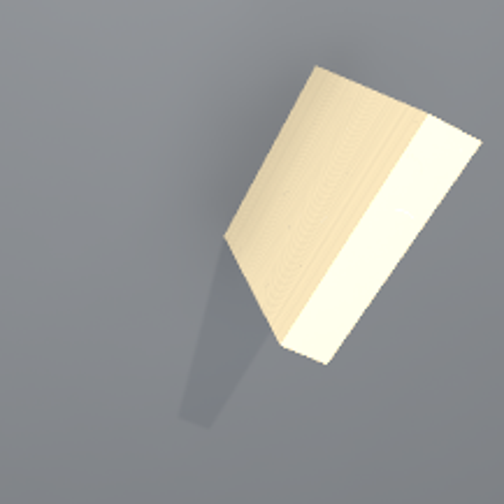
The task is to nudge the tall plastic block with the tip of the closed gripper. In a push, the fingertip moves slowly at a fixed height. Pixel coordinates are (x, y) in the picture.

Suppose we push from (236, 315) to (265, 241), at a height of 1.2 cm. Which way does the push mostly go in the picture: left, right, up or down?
up

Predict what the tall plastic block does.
It slides along with almost no turn.
